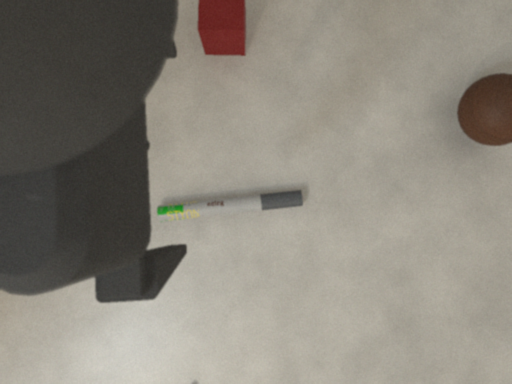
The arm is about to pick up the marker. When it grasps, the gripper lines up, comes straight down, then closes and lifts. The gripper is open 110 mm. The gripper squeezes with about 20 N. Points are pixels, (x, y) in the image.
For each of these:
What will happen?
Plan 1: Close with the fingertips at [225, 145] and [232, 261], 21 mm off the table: The fingers miss it, and close on air.
